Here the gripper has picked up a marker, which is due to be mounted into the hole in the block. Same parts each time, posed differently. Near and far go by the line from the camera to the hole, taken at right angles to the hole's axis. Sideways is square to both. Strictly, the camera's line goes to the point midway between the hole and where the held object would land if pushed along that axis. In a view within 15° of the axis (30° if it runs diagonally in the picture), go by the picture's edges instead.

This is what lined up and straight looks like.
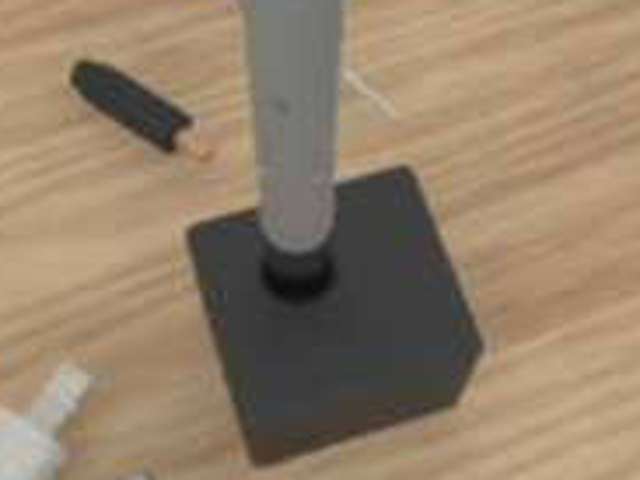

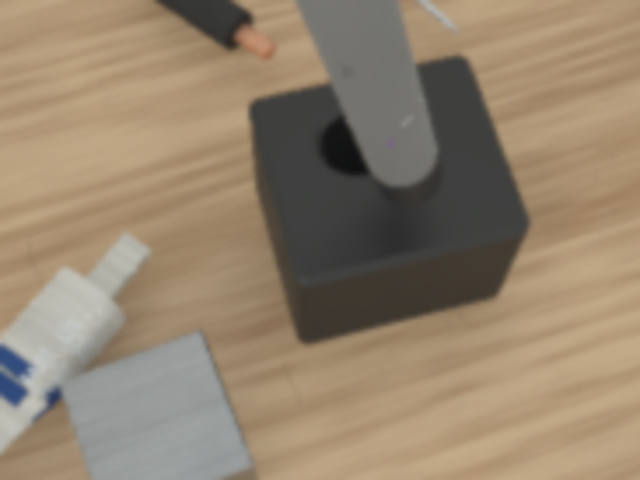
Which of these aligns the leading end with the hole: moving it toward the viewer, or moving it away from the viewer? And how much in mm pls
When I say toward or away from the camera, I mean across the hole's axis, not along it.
away, 13.1 mm
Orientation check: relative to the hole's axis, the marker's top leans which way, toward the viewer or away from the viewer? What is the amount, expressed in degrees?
toward, 10 degrees
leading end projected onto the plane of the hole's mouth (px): [405, 200]

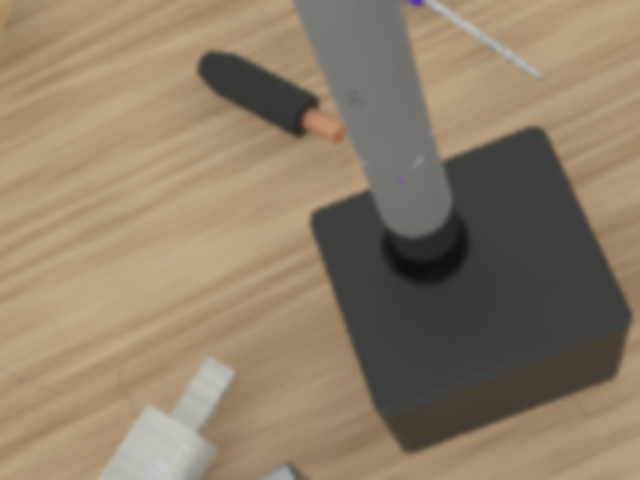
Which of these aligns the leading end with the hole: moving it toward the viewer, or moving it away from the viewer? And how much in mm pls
toward, 2.6 mm
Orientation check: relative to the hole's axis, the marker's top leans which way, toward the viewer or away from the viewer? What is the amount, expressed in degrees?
away, 1 degree
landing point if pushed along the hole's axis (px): [424, 231]

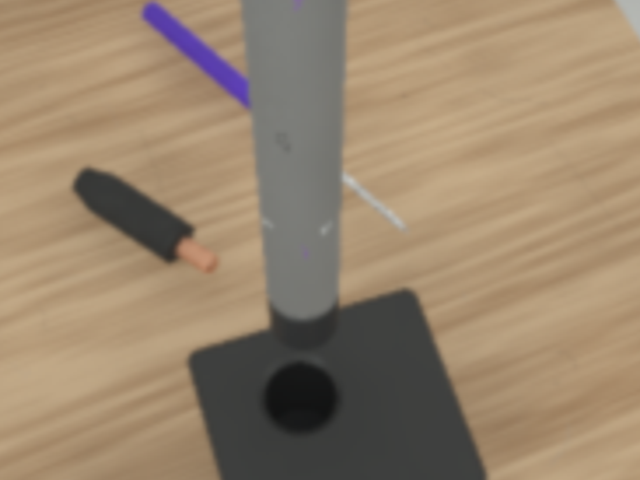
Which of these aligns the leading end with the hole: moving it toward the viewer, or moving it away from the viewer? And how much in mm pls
toward, 8.6 mm
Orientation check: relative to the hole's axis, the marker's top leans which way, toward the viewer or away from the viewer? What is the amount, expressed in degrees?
away, 7 degrees
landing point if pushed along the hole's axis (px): [304, 355]

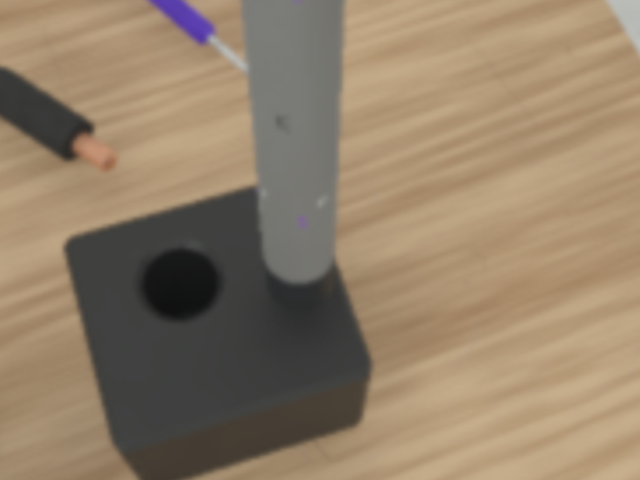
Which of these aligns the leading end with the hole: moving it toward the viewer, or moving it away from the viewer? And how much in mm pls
away, 4.8 mm
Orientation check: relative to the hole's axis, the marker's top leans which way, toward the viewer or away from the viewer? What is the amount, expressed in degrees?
away, 4 degrees
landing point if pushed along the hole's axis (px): [300, 283]

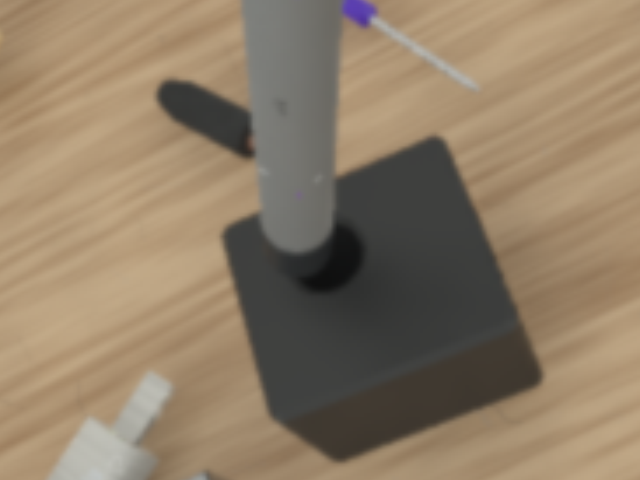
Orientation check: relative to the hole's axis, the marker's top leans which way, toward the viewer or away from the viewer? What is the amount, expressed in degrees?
toward, 12 degrees
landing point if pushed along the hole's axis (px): [305, 257]

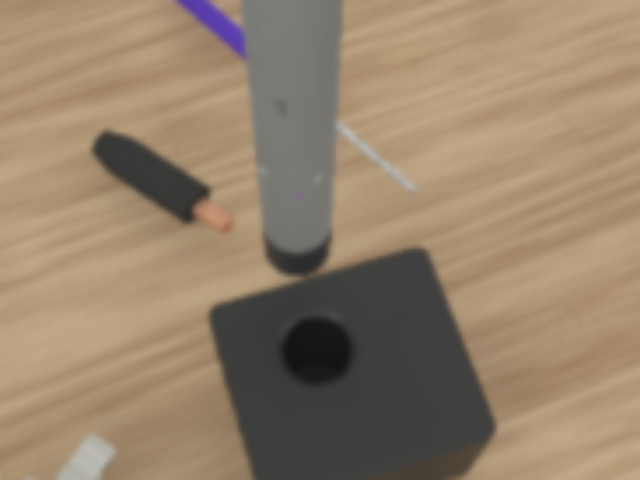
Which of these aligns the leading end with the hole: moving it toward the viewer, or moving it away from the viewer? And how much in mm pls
toward, 13.3 mm
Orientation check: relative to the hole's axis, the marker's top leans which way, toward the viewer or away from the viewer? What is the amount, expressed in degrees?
0 degrees
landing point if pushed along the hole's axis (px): [298, 290]

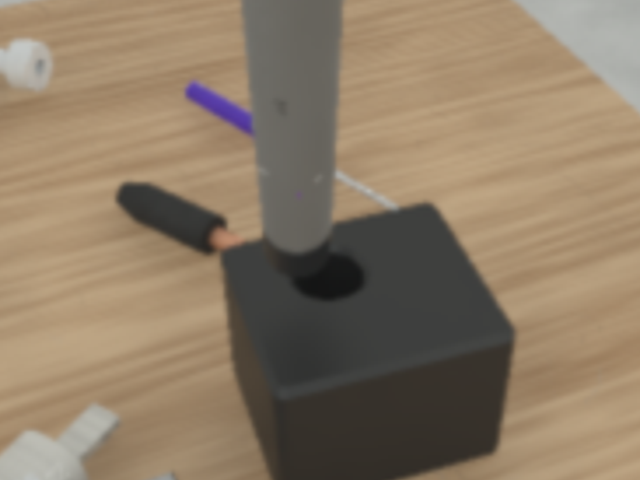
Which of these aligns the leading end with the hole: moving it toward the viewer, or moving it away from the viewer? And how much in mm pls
away, 7.2 mm
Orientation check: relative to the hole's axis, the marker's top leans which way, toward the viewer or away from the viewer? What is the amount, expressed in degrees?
toward, 24 degrees
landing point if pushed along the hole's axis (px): [299, 295]
